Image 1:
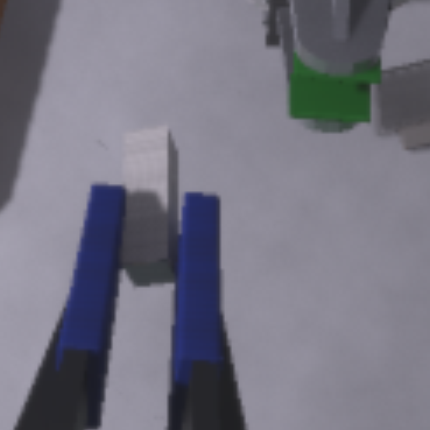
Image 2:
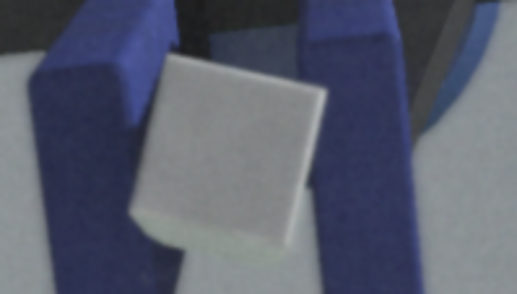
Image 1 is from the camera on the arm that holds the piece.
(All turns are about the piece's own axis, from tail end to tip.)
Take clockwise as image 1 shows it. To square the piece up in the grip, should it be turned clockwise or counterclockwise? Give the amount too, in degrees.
18.6° clockwise
